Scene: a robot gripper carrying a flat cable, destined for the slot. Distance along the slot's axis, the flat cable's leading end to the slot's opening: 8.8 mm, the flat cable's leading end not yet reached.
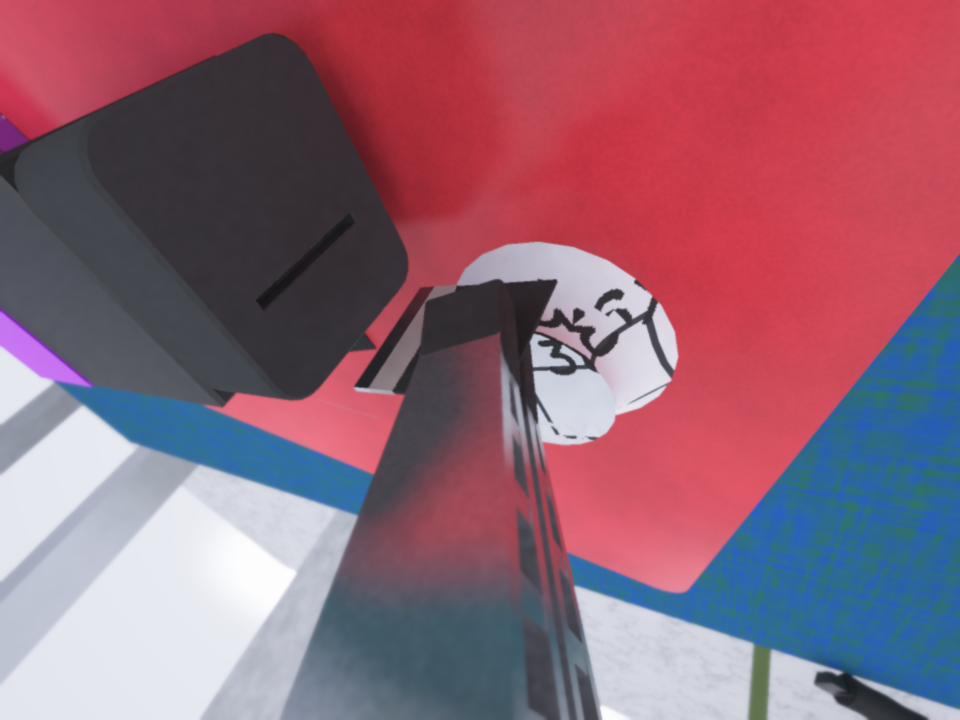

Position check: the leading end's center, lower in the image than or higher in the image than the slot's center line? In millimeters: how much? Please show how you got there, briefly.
Leading end at [390, 335], slot at [311, 257]
Gap along the axis ≈ 8.8 mm
Pushed straight in, it lands at [359, 334]
Its miss has a component of 78.5 px down in the image
Scale that way ≈ 5.05 px/mm
Offset = 78.5 / 5.05 = 15.5 mm
Answer: 15.5 mm lower

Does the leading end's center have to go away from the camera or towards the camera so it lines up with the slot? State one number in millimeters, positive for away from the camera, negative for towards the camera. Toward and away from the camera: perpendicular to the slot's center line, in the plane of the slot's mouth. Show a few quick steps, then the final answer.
Leading end at [390, 335], slot at [311, 257]
Gap along the axis ≈ 8.8 mm
Pushed straight in, it lands at [359, 334]
Its miss has a component of 43.0 px away from the camera
Scale that way ≈ 3.87 px/mm
Offset = 43.0 / 3.87 = 11.1 mm
Answer: -11.1

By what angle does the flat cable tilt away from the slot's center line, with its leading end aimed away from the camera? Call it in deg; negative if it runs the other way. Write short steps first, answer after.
If it were straight, the flat cable would be seen about 48° from end-on
It's seen about 45° from end-on
Its back end leans 48 - 45 = 3° towards the camera, so its leading end points away from the camera
Answer: +3

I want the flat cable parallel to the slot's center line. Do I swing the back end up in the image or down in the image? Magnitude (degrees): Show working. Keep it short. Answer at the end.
Leading end at [390, 335]
30 mm back along its center line: [519, 336]
If it were straight, that would be at [523, 339]
The difference has a component of 4.1 px up in the image
At about 5.91 px/mm, that's 4.1 / 5.91 = 0.7 mm
Its back end leans asin(0.7 / 30) = 1° that way, so its leading end points down in the image
Answer: 1 degree down

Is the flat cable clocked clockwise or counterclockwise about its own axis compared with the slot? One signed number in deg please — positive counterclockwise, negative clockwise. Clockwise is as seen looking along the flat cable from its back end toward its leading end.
+5
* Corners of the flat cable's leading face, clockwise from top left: [420, 287], [422, 291], [356, 390], [353, 387]
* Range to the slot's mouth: 10.0 cm
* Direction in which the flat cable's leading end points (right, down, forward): [-0.82, -0.03, 0.57]
